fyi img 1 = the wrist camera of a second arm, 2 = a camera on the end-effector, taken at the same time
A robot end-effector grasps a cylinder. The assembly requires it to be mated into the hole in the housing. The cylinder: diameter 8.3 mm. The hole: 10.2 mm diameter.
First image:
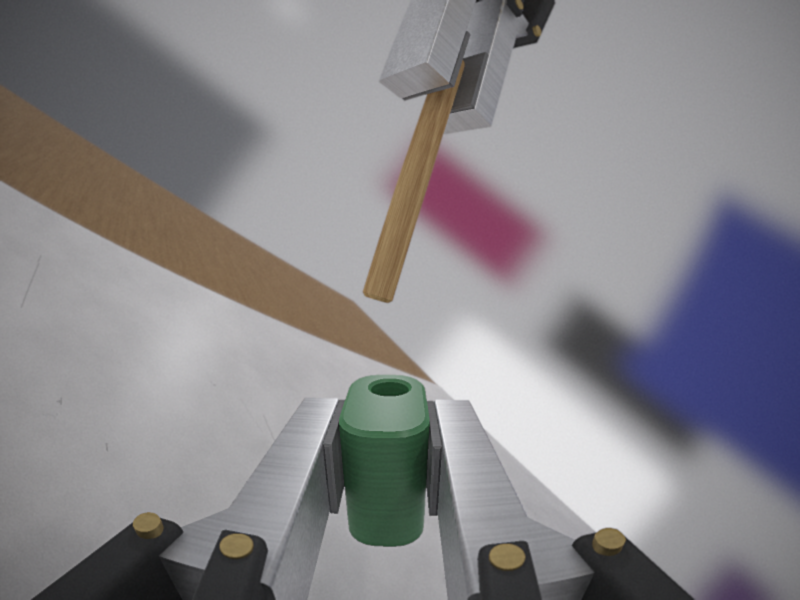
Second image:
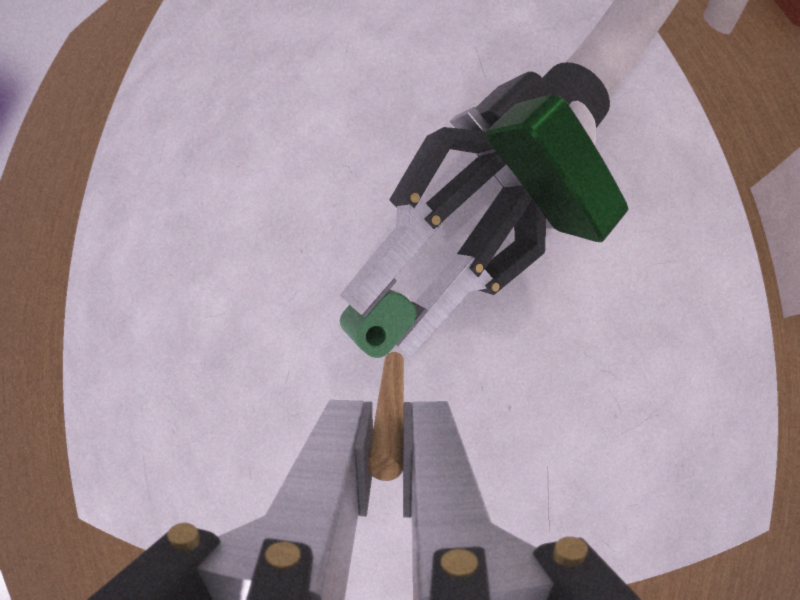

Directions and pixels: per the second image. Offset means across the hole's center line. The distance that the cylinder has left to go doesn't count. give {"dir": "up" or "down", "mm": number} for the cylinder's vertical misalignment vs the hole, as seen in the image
{"dir": "down", "mm": 5}
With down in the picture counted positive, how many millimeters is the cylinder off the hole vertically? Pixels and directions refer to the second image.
5 mm
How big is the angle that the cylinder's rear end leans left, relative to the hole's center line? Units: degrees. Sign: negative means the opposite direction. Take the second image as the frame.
22
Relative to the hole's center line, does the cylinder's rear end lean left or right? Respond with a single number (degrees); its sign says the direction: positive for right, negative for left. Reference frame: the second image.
-22
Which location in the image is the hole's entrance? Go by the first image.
(389, 387)
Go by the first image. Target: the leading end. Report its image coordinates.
(376, 300)
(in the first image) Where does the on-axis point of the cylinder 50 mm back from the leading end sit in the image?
(429, 132)
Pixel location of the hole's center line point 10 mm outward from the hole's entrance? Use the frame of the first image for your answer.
(389, 351)
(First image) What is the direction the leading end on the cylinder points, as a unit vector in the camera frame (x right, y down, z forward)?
[-0.29, 0.96, -0.06]
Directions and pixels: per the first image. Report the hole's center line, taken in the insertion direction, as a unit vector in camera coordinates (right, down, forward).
[0.00, 0.98, 0.20]
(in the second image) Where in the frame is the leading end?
(394, 360)
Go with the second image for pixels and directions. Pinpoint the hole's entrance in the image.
(376, 336)
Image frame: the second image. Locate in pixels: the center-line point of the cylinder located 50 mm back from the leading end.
(389, 413)
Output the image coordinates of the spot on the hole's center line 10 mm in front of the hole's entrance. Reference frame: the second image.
(383, 342)
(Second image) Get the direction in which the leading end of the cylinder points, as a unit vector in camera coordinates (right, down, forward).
[0.01, -0.16, 0.99]
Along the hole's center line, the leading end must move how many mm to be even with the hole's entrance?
23 mm
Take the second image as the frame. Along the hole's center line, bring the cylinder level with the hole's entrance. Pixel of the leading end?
(377, 345)
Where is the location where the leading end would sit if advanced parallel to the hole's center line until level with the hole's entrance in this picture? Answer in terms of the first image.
(377, 382)
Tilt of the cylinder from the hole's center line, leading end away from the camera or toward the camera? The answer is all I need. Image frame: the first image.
toward
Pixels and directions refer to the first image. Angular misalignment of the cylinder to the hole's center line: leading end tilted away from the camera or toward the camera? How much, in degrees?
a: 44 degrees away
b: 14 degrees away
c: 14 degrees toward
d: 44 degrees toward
c
